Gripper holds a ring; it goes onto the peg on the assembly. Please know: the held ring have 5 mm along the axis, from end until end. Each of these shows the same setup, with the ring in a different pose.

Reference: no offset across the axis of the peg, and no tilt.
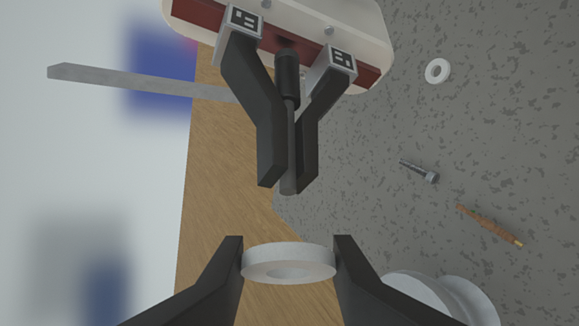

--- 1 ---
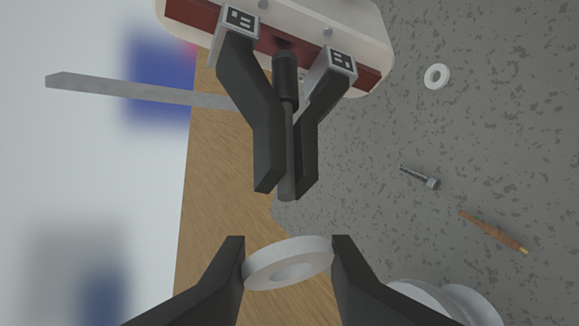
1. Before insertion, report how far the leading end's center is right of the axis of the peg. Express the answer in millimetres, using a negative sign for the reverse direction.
-0.2
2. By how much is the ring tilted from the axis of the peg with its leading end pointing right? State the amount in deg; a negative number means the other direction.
-15
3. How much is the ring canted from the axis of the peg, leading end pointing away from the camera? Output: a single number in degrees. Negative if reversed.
1
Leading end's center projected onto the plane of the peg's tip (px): (285, 204)
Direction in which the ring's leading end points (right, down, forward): [-0.28, -0.78, 0.56]
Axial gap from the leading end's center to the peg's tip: 18.4 mm

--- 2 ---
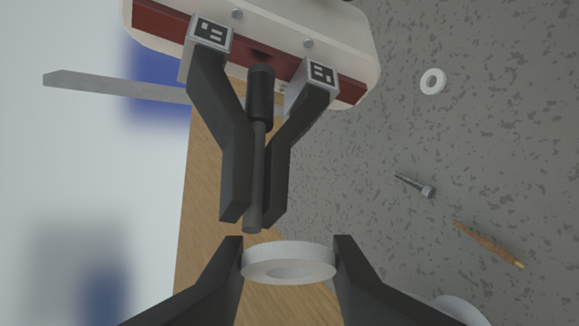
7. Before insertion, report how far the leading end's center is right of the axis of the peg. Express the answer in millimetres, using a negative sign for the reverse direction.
11.9
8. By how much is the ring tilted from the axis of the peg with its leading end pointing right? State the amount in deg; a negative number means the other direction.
0
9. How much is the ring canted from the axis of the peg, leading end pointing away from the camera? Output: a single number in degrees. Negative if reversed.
0
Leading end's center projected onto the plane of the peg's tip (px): (288, 237)
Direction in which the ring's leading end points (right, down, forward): [-0.01, -0.82, 0.57]
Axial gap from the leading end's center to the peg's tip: 6.3 mm

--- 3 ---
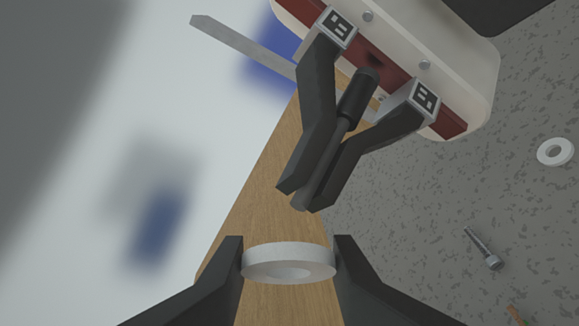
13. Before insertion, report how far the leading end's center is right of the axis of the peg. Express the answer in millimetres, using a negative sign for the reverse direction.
5.0
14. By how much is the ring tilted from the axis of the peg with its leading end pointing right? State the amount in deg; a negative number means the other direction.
-27
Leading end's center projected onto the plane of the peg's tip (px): (310, 213)
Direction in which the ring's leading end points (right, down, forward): [-0.01, -0.83, 0.55]
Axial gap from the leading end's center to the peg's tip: 16.7 mm

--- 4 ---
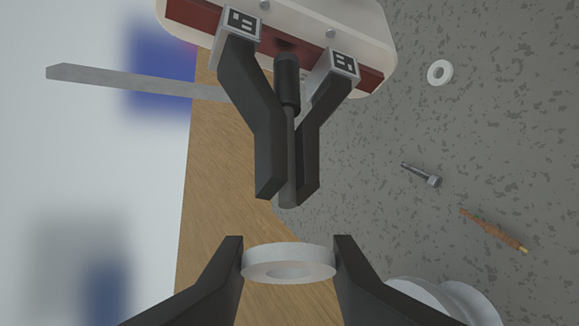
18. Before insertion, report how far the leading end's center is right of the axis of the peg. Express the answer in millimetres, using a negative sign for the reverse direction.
0.2
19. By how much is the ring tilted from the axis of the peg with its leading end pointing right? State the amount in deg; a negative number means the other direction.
0
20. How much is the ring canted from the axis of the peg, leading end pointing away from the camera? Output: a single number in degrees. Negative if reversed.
0
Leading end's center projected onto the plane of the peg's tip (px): (288, 209)
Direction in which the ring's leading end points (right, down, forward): [-0.01, -0.84, 0.55]
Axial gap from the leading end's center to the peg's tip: 16.7 mm

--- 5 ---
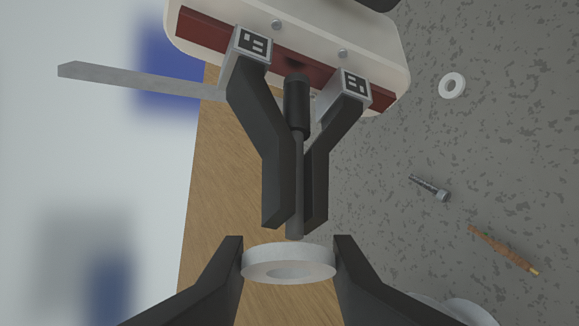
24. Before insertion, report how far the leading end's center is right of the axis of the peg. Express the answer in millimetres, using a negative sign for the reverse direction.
-1.8
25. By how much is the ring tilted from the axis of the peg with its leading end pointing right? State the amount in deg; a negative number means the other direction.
-2
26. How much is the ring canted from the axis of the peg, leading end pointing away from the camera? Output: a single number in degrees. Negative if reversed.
0
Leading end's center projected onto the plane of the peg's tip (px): (288, 237)
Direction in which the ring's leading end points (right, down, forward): [-0.01, -0.83, 0.55]
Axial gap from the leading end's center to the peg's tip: 6.5 mm

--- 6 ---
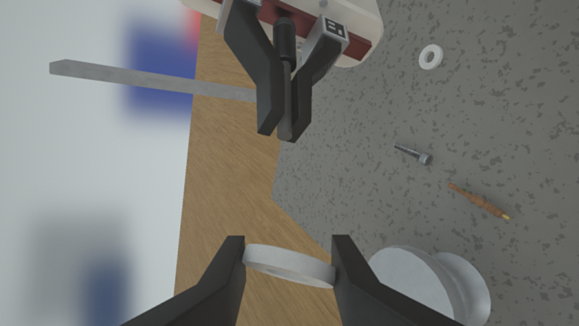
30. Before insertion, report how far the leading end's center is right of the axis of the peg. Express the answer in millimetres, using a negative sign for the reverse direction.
1.9
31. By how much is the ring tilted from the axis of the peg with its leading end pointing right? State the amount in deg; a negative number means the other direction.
15
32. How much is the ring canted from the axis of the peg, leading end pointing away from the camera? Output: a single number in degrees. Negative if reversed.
-8
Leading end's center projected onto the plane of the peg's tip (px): (289, 136)
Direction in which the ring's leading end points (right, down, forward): [0.25, -0.87, 0.42]
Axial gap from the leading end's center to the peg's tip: 49.5 mm

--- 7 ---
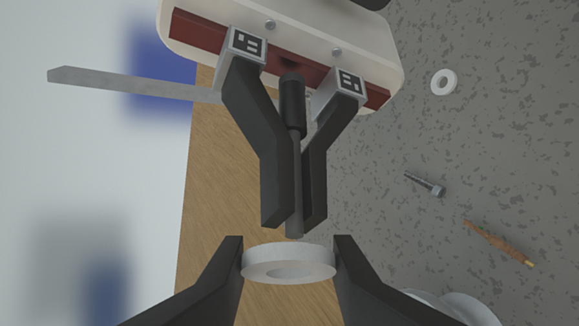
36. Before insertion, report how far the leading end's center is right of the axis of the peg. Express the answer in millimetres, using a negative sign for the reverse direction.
-2.0
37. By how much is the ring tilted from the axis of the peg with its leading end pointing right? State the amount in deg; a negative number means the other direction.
0
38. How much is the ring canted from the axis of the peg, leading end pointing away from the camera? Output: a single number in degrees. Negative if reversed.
0
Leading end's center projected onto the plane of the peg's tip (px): (288, 236)
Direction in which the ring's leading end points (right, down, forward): [-0.01, -0.83, 0.55]
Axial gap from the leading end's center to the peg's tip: 6.9 mm
